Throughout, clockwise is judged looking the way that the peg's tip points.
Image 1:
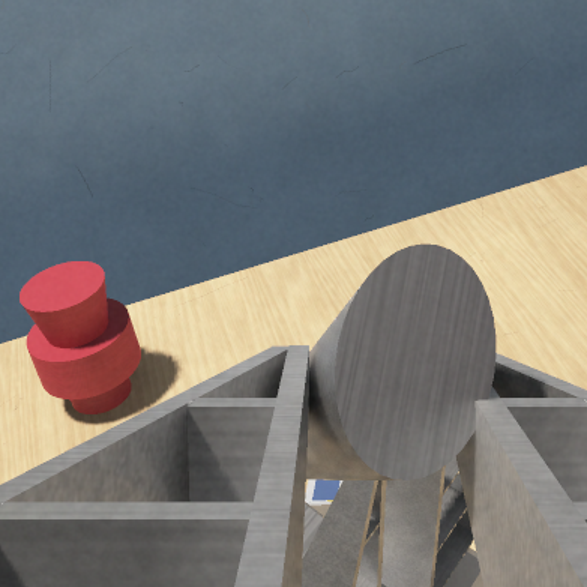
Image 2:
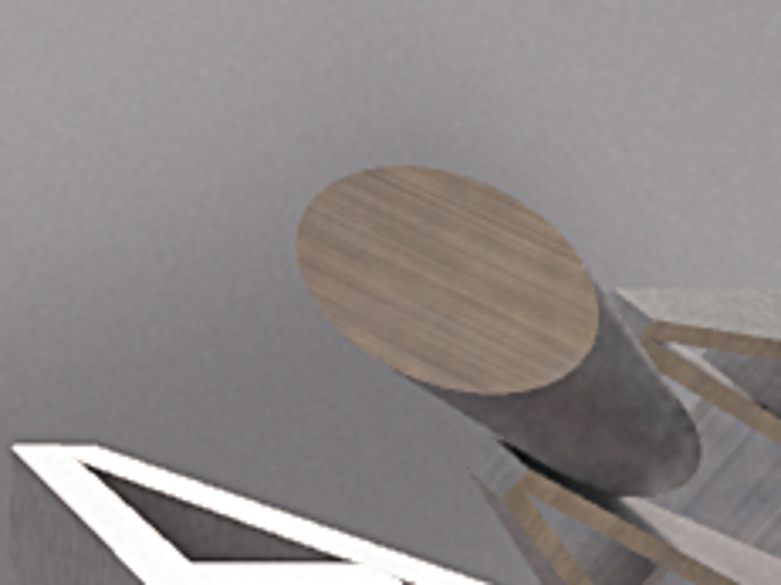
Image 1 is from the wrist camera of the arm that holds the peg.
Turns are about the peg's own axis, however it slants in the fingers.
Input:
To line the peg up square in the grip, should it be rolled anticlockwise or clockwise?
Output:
Anticlockwise

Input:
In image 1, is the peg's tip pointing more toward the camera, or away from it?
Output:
Away
